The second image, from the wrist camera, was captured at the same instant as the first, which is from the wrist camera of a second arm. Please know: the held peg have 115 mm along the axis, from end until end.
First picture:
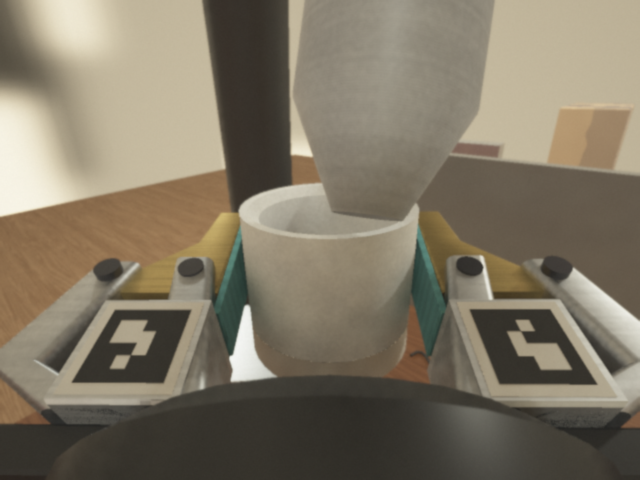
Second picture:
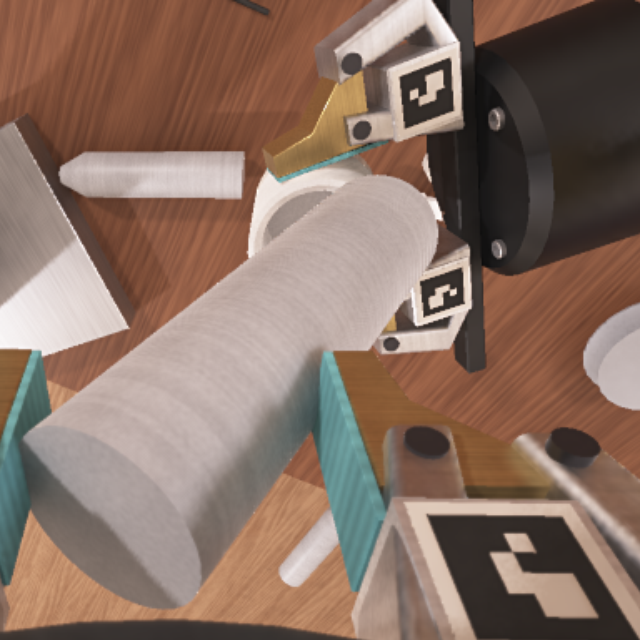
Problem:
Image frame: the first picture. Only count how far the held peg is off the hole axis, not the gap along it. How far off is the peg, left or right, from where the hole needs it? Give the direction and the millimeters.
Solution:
7 mm right

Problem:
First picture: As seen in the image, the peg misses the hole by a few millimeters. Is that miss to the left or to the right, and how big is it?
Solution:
To the right, 7 mm

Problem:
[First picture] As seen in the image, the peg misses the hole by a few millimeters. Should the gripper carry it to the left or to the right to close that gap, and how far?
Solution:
To the left, 7 mm

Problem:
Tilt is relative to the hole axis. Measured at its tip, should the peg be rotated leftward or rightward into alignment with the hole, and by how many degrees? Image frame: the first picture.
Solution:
Rightward, 7.1°

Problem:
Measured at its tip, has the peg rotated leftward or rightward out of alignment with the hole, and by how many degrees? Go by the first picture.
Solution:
Leftward, 7.1°

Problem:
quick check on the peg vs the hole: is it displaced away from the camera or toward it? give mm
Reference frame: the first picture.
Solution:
toward the camera, 19 mm

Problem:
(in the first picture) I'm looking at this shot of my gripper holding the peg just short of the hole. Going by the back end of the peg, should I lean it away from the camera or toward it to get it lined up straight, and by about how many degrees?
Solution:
Toward the camera, 22.2°

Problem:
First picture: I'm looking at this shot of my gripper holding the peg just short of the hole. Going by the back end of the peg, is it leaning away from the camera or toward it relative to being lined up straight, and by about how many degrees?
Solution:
Away from the camera, 22.2°
